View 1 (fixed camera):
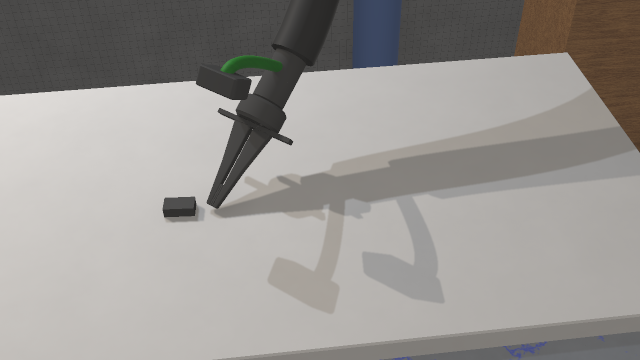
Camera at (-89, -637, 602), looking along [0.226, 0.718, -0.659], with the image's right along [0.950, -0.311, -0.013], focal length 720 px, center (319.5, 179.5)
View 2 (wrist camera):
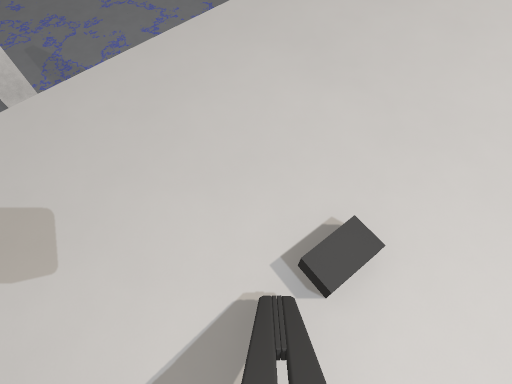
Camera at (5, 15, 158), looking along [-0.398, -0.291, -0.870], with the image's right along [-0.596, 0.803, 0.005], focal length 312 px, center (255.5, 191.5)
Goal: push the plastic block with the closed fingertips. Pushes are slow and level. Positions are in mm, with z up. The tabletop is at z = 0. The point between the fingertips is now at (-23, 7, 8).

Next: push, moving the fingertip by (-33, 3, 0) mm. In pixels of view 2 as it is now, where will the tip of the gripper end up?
(318, 248)

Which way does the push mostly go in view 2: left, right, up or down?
up

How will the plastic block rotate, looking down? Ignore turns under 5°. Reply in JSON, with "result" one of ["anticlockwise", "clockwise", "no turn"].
{"result": "clockwise"}

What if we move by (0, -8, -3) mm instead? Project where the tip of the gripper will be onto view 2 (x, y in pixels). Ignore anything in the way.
(262, 291)
